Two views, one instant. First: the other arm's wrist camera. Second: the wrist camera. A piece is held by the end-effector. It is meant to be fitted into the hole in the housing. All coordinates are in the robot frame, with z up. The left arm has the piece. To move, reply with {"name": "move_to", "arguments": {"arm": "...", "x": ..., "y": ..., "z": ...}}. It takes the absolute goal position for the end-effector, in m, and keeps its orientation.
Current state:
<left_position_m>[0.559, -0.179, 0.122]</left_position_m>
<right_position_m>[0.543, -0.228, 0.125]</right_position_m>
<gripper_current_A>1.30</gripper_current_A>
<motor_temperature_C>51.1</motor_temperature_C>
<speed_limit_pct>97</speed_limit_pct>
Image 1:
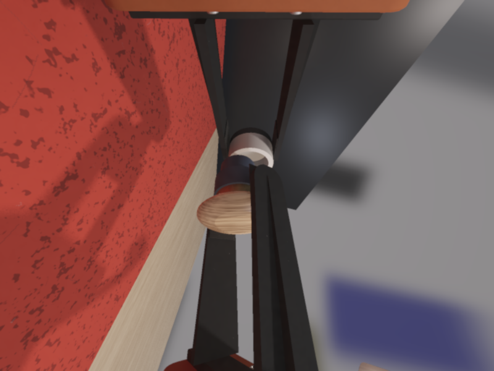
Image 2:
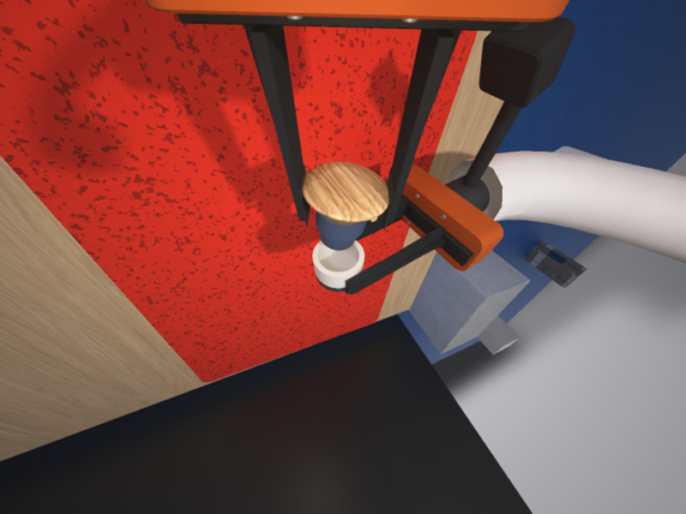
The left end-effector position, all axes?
[0.559, -0.179, 0.122]
